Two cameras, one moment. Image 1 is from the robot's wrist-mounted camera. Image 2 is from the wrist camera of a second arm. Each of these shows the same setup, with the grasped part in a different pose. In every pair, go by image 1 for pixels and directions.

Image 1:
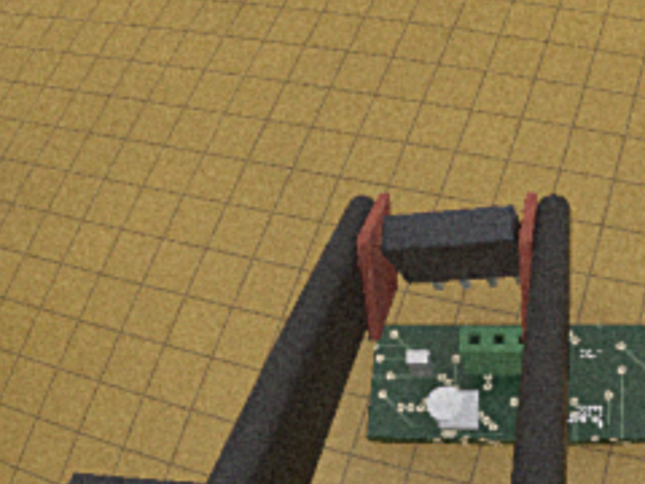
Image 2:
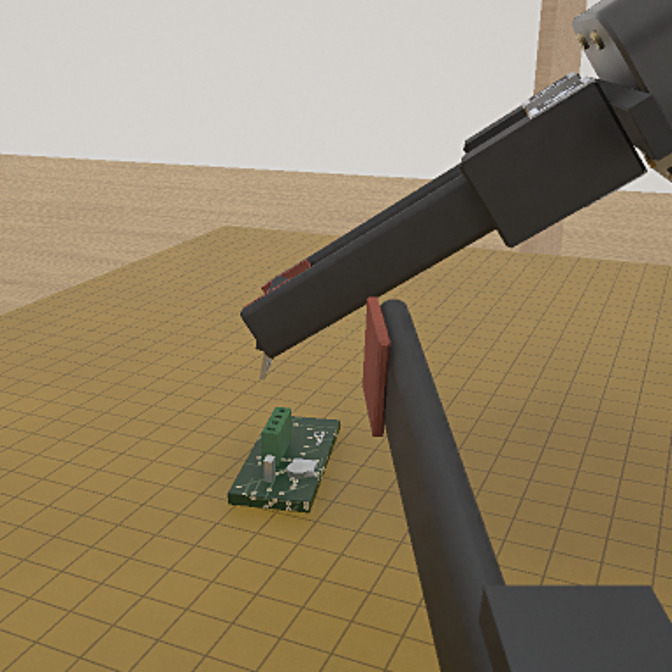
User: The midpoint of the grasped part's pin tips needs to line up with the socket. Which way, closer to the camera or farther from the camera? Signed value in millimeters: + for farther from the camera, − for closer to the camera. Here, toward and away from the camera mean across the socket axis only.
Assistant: -3.0
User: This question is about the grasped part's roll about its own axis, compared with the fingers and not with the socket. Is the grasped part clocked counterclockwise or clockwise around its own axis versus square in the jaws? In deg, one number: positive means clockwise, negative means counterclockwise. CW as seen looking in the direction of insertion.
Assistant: -3
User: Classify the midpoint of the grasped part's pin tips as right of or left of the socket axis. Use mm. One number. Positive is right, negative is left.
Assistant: -3.5
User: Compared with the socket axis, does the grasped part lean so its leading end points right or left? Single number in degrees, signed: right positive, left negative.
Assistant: 6
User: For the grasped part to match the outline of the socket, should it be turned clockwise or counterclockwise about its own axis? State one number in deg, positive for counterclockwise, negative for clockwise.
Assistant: -2

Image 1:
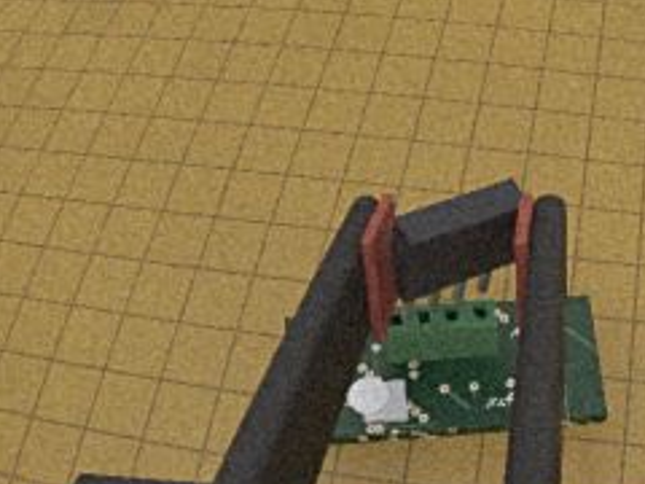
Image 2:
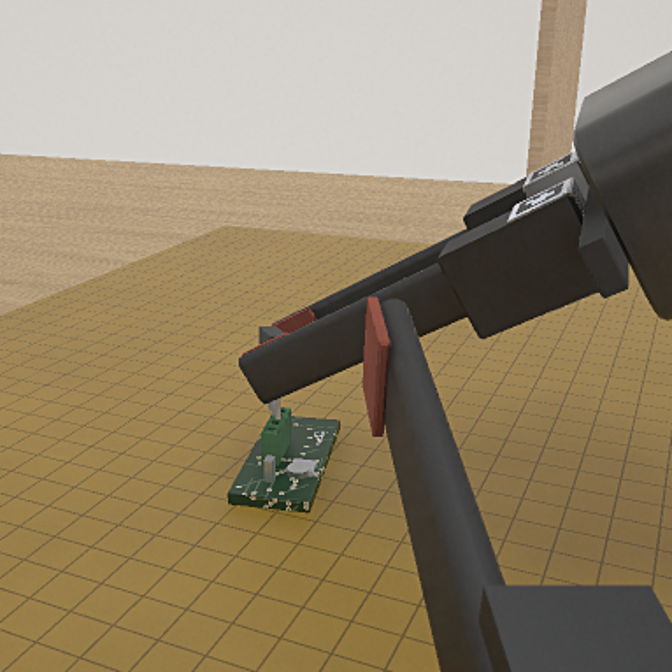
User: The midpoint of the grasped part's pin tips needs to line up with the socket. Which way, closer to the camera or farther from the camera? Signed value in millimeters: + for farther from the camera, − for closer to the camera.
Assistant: -1.4
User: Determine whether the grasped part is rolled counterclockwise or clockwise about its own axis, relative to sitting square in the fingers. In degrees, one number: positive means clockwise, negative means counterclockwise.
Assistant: -32
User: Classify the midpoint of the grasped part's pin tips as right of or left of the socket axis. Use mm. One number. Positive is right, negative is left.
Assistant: 1.5
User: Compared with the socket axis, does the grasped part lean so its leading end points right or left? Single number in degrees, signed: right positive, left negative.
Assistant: -10
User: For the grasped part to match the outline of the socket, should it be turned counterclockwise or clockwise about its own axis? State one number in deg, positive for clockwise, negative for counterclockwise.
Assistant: 24

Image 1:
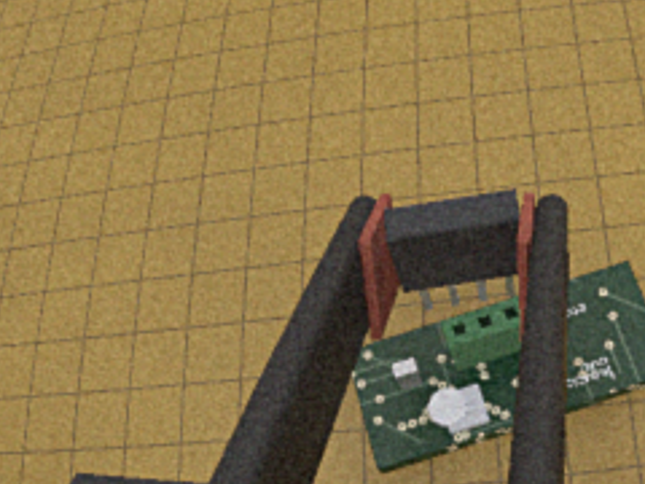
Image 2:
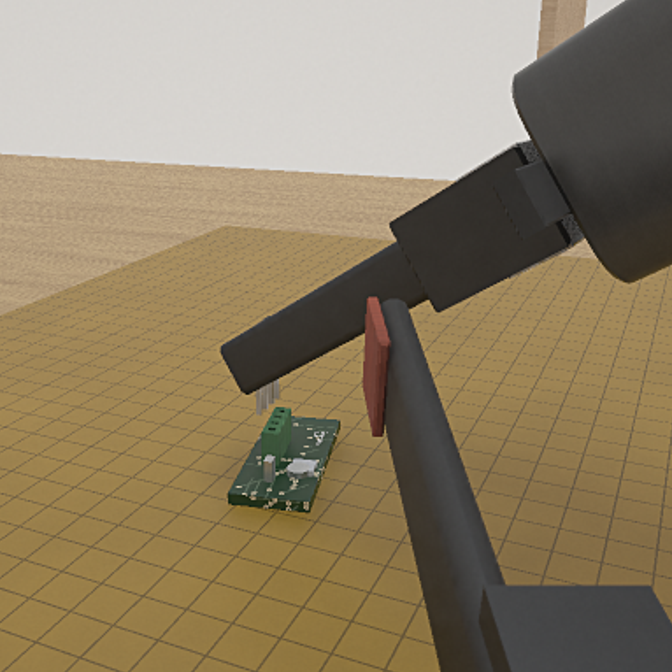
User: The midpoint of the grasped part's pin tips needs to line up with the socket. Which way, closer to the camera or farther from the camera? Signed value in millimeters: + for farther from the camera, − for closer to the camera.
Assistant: -1.6
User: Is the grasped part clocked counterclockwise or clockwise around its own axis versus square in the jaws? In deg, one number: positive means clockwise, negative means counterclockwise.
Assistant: -10
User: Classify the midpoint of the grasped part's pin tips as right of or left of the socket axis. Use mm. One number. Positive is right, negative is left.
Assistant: -4.2
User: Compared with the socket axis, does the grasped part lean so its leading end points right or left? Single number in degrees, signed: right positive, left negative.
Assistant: -2
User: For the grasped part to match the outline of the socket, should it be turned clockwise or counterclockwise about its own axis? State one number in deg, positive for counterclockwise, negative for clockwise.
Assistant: 9

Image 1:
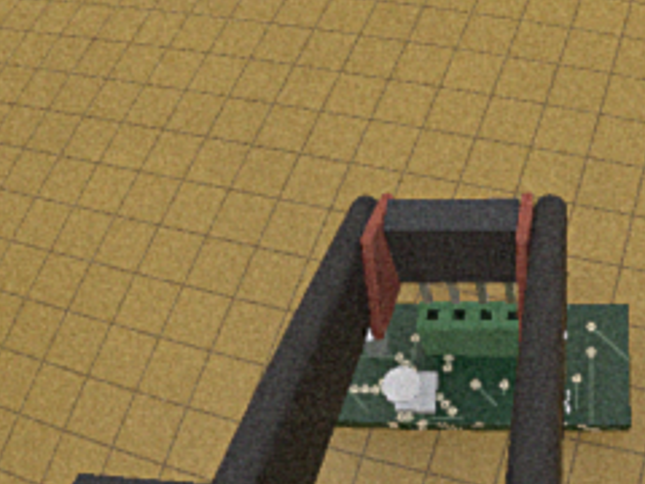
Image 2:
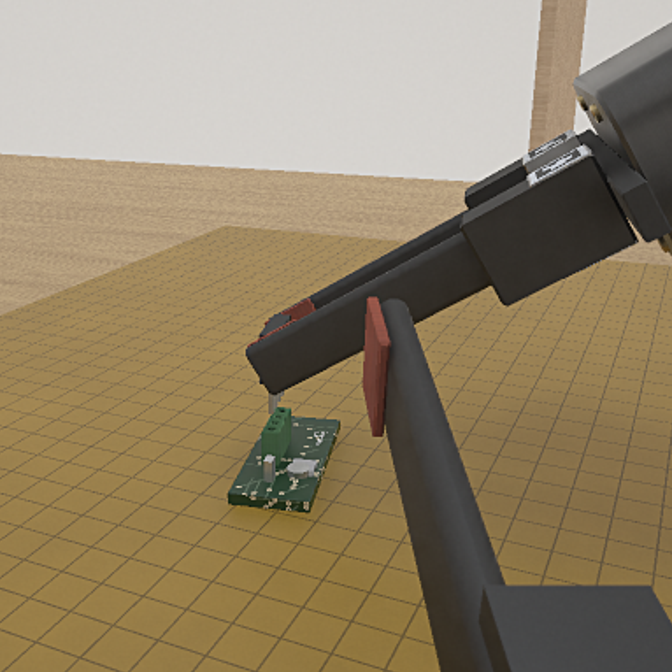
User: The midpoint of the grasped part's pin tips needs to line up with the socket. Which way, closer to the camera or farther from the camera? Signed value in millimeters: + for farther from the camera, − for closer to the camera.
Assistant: 0.0
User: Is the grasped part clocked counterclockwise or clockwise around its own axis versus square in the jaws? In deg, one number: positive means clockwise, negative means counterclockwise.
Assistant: 0
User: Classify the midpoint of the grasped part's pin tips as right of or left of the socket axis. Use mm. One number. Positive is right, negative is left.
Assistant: 0.0
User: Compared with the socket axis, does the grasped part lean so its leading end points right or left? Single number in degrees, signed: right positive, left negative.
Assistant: 0
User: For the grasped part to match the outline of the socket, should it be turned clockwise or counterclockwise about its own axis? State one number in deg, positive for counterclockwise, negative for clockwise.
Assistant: 0

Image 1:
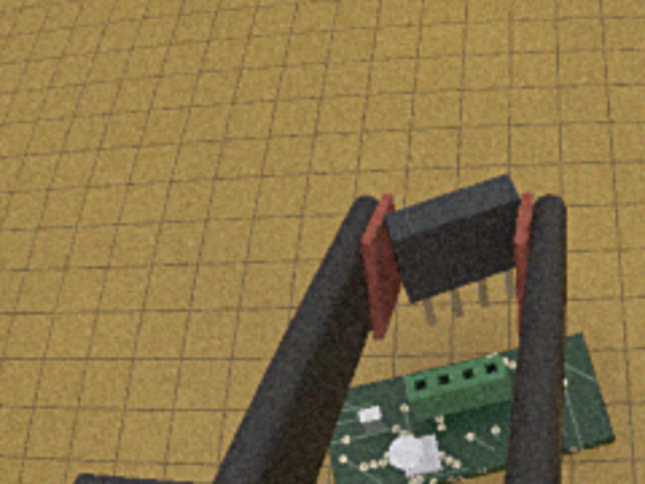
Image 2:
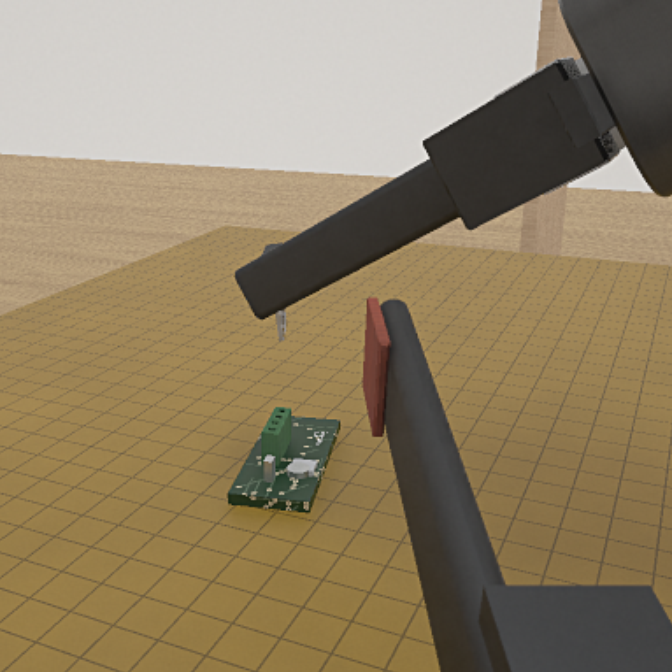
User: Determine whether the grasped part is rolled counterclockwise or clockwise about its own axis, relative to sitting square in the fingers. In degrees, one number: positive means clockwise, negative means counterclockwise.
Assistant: -23
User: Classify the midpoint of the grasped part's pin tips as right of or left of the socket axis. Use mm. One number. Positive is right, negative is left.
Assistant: 6.3
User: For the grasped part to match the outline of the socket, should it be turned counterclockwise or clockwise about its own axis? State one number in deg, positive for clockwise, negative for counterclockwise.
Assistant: 8
